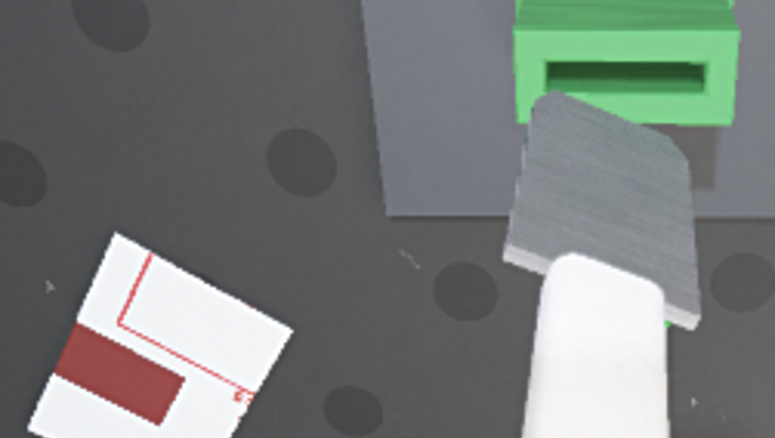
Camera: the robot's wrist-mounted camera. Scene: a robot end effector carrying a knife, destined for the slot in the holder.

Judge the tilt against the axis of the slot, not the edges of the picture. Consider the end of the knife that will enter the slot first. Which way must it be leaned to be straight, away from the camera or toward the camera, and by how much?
Away from the camera, 5°
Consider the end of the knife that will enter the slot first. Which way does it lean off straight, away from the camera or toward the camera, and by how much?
Toward the camera, 5°
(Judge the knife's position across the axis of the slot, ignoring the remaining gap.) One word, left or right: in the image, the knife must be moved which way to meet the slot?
right
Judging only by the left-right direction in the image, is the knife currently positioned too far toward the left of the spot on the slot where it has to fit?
Yes
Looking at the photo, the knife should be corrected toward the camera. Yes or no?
No
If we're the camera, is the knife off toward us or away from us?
toward us
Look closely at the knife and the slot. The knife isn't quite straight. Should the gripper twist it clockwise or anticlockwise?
anticlockwise
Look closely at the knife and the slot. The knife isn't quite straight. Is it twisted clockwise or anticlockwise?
clockwise
